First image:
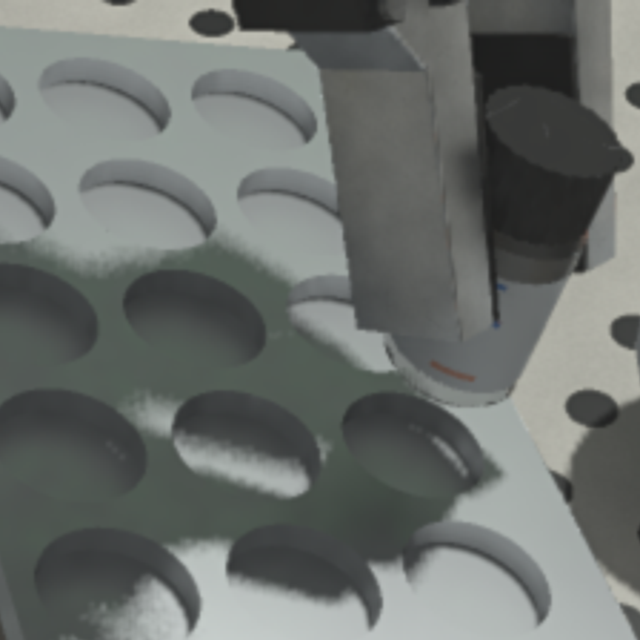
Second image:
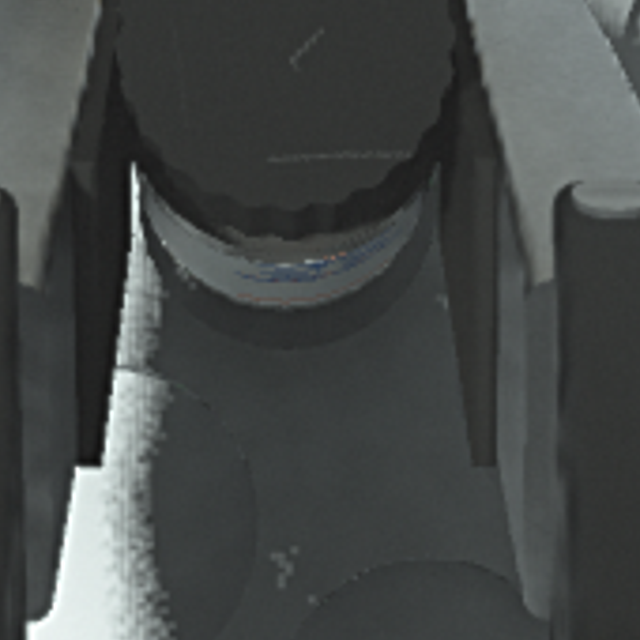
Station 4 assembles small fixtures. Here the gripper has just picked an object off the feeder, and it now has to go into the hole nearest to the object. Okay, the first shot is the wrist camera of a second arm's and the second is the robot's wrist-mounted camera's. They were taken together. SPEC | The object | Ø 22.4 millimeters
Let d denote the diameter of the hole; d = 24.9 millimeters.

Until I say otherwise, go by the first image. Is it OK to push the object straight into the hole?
Yes. It's lined up and straight, so slide it straight in.
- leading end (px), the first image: x=446, y=367
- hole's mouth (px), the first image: x=413, y=444
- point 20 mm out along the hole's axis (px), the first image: x=456, y=351
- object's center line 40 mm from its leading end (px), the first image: x=542, y=157
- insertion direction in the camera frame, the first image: [-0.28, 0.61, 0.74]
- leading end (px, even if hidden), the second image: x=283, y=166
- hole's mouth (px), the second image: x=287, y=195
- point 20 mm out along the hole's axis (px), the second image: x=287, y=150
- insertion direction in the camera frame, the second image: [0.01, 0.37, 0.93]
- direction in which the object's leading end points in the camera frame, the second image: [0.00, 0.37, 0.93]
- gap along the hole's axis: 0.0161 m
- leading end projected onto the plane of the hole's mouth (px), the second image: x=284, y=201
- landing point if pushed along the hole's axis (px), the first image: x=412, y=441

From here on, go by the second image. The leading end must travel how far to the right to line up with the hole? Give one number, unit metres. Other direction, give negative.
0.0003

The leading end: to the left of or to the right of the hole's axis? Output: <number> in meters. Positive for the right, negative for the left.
-0.0003

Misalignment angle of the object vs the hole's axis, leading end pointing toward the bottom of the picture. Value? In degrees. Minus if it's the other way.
0

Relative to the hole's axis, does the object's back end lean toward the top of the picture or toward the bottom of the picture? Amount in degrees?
0°
